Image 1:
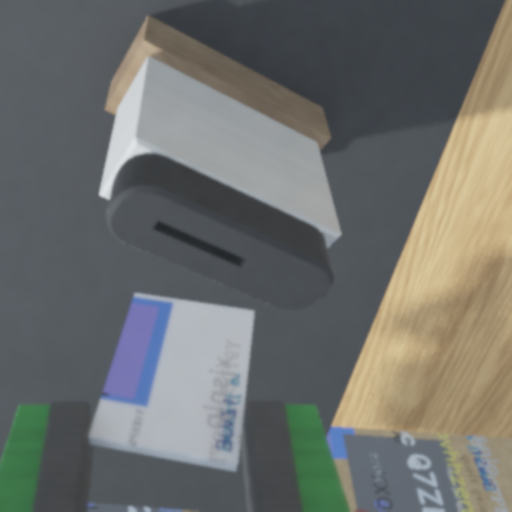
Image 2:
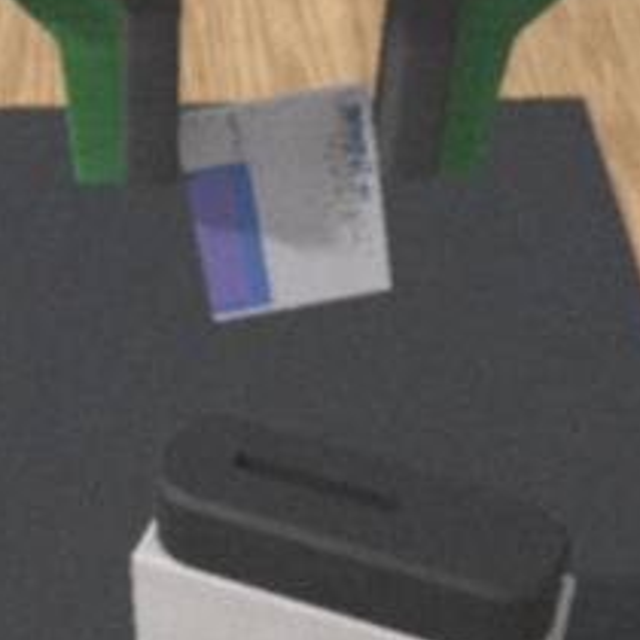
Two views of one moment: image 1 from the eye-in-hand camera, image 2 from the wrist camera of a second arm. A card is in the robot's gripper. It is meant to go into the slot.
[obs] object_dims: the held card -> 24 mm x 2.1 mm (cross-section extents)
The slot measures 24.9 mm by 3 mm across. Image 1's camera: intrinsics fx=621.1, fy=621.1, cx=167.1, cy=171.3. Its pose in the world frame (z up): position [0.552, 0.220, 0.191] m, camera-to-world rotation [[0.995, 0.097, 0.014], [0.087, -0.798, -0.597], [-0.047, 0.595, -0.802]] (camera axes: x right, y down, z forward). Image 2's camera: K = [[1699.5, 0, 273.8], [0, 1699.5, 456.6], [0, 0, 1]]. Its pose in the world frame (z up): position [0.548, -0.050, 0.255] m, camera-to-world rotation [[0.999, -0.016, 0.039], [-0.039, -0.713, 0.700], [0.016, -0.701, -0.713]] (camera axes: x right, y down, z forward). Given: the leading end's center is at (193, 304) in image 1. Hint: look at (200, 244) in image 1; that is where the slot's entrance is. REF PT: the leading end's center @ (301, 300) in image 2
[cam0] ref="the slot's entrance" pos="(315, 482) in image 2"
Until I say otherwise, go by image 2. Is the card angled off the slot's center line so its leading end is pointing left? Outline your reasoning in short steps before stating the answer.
Leading end at (301, 300)
30 mm back along its center line: (272, 114)
If it were straight, that would be at (308, 112)
The difference has a component of 36.2 px left
At about 8.18 px/mm, that's 36.2 / 8.18 = 4.4 mm
Its tail end leans asin(4.4 / 30) = 8° that way, so its leading end points right
Answer: No
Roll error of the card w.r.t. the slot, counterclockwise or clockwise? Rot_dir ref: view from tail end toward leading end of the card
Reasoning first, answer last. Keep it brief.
Across its leading end, its midline runs from (214, 316) to (389, 284)
Matched to the slot, that would run from (220, 288) to (385, 313)
So it's rolled about 28° counterclockwise
Answer: Counterclockwise
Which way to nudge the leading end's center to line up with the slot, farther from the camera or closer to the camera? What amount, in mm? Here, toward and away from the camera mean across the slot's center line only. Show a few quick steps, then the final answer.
Image 2: leading end at (301, 300), slot at (315, 482)
Image 1: leading end at (193, 304), slot at (200, 244)
Let g be the gap along the axis, d the offset away from image 2's camera, and s the offset to the right in image 2
s ≈ -2.9 mm
In image 2 it looks 24.4 mm out along the axis: 0.69 g + 0.72 d + 0.01 s = 24.4
In image 1 it looks 11.9 mm out along the axis: 0.68 g - 0.72 d + 0.14 s = 11.9
Solving: g = 26.8 mm, d = 8.2 mm
Answer: Closer, 8.2 mm
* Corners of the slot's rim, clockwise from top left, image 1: (158, 220), (247, 259), (240, 267), (152, 228)
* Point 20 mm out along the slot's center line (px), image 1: (200, 308)
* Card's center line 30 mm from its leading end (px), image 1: (164, 442)
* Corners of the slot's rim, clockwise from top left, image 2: (238, 452), (401, 499), (394, 513), (230, 465)
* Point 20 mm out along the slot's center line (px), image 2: (320, 379)
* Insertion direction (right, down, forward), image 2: [-0.02, 0.70, 0.71]
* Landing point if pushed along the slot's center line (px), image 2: (296, 440)
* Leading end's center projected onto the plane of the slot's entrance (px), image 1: (195, 217)
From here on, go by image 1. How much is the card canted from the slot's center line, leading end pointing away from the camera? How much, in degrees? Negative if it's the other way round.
1
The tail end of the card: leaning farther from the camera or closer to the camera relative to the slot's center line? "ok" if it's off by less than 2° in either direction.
ok
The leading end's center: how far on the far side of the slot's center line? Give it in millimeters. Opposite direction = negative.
-8.7
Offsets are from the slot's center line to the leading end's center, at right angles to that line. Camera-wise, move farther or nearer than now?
Farther
